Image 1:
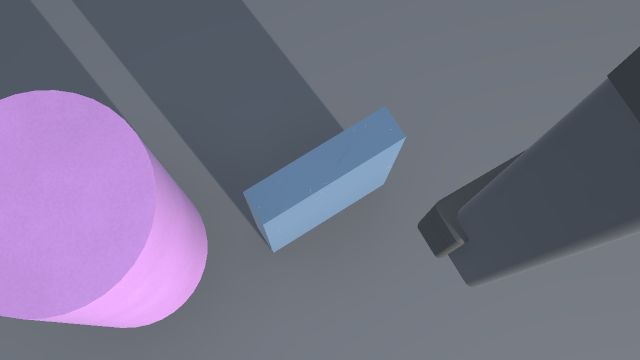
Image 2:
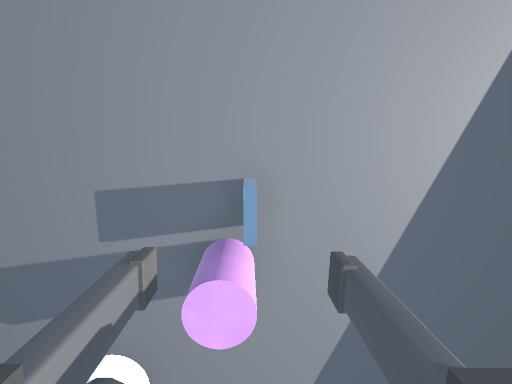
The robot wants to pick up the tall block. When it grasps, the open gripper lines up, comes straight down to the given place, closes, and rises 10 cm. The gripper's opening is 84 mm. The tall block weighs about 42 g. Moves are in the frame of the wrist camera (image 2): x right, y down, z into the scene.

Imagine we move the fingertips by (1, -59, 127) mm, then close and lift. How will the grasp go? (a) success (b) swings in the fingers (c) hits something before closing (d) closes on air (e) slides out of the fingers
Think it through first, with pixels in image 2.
Open fingertips: (205, 168) and (294, 171)
Their height above the table: 51 mm
Way in: clear.
Between the pads: nothing. They close 4 mm to the side of it.
Answer: d
